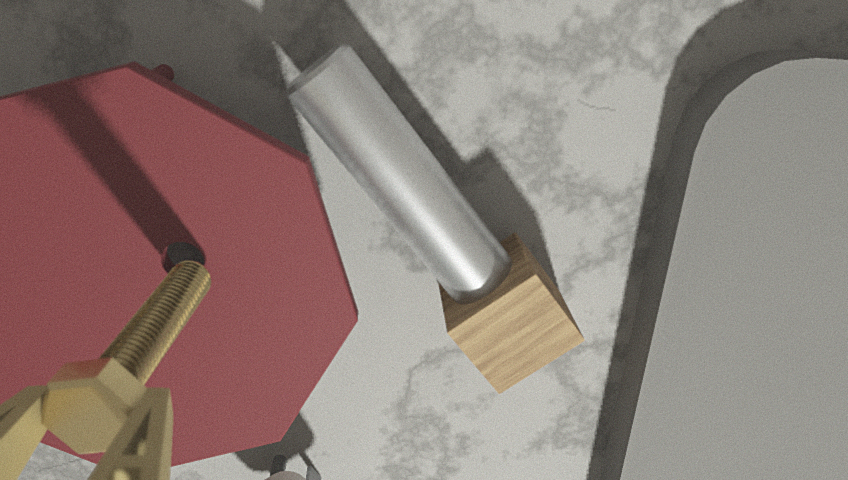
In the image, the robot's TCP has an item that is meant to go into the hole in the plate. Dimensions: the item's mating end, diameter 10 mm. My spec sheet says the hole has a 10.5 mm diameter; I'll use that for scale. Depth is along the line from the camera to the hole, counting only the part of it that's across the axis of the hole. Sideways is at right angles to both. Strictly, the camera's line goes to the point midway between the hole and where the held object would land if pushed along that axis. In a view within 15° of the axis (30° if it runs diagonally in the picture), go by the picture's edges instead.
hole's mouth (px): (182, 261)
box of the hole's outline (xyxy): [160, 241, 204, 280]
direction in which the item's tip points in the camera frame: [0.05, -0.41, 0.91]
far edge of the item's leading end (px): (183, 292)
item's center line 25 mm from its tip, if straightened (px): (163, 330)
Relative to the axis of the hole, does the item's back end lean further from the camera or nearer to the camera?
further
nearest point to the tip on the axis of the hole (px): (179, 267)
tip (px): (191, 277)
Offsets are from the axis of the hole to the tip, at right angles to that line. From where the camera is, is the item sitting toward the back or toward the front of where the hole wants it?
back
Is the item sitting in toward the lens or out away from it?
out
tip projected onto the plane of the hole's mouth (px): (195, 271)
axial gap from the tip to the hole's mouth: 3.3 mm
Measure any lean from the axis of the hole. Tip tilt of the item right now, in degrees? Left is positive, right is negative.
-5°
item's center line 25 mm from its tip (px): (151, 332)
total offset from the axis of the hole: 3.9 mm
